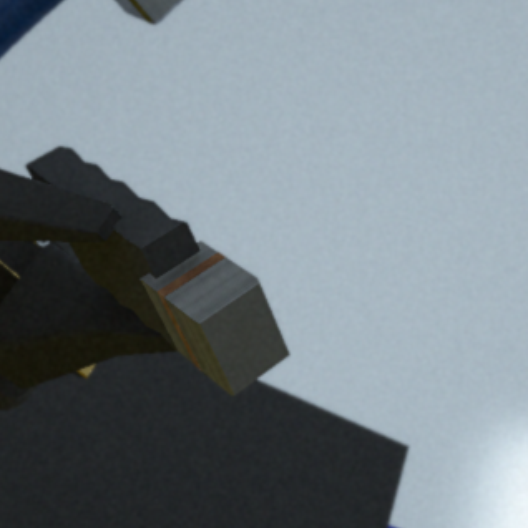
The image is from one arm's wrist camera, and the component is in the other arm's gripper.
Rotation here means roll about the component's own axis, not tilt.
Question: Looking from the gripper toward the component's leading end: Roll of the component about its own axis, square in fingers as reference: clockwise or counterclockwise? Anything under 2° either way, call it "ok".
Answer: counterclockwise

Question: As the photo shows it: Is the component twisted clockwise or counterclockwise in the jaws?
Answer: clockwise
